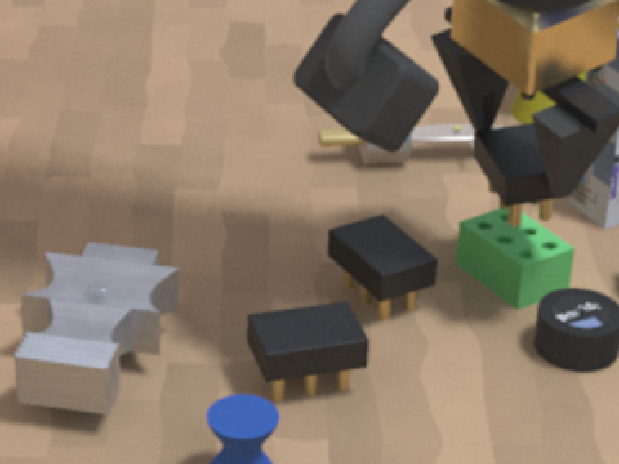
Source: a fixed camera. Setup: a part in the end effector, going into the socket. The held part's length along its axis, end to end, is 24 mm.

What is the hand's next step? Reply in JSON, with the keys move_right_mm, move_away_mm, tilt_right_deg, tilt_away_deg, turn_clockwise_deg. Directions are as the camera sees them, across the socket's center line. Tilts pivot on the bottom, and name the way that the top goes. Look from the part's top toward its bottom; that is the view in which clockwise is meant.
{"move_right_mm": 0.1, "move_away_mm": -0.5, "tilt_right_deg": 4, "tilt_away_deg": 3, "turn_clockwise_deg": -21}
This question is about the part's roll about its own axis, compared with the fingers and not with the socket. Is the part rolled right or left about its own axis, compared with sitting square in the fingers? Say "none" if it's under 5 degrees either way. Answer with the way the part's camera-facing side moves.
Left
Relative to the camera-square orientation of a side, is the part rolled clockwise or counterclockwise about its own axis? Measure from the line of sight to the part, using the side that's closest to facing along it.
Counterclockwise
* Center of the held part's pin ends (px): (519, 203)
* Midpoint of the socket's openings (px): (516, 234)
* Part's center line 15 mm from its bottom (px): (520, 170)
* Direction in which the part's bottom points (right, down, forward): [0.04, 0.86, 0.51]
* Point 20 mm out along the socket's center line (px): (521, 189)
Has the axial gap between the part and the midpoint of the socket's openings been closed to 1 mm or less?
No
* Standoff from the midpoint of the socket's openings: 13.5 mm
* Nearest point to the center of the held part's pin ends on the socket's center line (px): (519, 204)
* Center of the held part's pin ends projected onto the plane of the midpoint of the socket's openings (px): (516, 233)
